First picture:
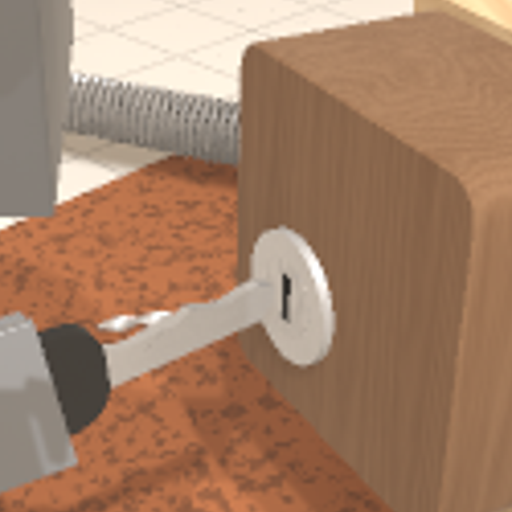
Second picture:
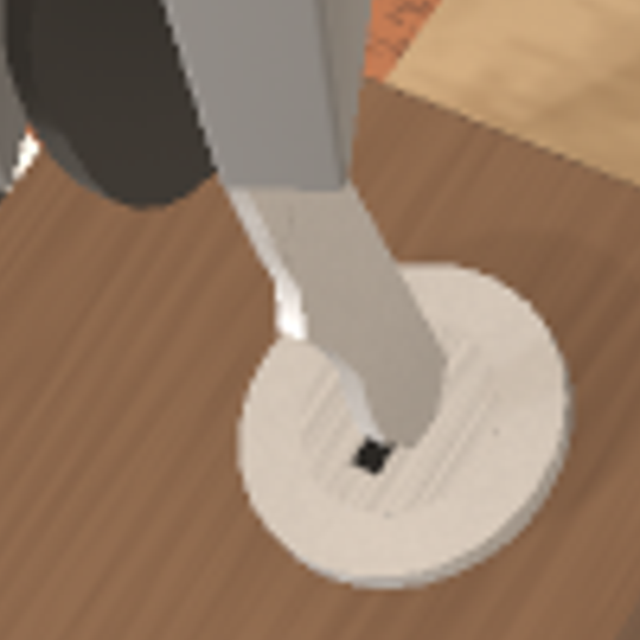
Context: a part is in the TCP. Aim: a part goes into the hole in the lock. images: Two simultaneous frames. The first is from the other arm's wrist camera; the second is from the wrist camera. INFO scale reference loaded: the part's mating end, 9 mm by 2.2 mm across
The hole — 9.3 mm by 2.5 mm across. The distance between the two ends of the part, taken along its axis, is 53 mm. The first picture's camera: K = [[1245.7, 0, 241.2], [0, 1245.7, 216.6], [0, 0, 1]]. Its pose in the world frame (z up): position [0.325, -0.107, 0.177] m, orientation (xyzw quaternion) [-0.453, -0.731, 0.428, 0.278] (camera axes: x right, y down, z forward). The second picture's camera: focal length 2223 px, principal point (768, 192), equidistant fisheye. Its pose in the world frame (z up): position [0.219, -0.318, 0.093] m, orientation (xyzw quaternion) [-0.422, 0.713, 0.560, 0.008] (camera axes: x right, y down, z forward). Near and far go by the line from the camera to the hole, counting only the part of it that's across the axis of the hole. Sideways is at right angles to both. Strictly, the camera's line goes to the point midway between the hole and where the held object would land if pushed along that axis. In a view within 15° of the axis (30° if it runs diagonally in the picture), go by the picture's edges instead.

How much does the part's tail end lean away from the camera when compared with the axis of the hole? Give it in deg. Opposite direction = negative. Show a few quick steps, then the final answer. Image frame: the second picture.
If it were straight, the part would be seen about 32° from end-on
It's seen about 38° from end-on
Its tail end leans 38 - 32 = 6° away from the camera, so its leading end points toward the camera
Answer: +6
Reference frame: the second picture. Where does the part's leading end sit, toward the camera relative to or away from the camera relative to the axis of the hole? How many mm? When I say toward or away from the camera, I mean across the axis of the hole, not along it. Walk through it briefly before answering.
The second picture: leading end at (412, 427), hole at (398, 415)
The first picture: leading end at (270, 290), hole at (286, 298)
Let g be the gap along the axis, d the offset away from the second picture's camera, and s the offset to the right in the second picture
s ≈ 0.3 mm
In the second picture it looks -1.2 mm out along the axis: 0.54 g + 0.84 d = -1.2
In the first picture it looks 2.2 mm out along the axis: 0.89 g - 0.23 d + 0.39 s = 2.2
Solving: g = 1.7 mm, d = -2.5 mm
Answer: 2.5 mm toward
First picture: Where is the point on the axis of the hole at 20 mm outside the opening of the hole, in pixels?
(183, 327)
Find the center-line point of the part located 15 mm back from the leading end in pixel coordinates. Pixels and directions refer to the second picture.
(338, 302)
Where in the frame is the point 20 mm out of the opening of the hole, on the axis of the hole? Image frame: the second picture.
(295, 280)
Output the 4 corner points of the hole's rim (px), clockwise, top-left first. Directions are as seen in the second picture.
(419, 355), (447, 368), (377, 477), (349, 463)
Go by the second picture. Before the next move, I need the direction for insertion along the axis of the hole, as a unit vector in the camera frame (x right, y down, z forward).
[0.19, 0.51, 0.84]
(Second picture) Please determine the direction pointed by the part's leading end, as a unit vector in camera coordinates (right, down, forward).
[0.19, 0.61, 0.77]
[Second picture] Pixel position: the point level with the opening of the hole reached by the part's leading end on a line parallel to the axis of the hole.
(420, 437)
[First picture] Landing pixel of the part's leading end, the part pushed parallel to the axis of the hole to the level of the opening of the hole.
(278, 288)
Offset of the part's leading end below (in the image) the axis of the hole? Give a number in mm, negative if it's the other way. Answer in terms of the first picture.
-2.0
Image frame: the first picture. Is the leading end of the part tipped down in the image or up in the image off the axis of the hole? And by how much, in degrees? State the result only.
7° up
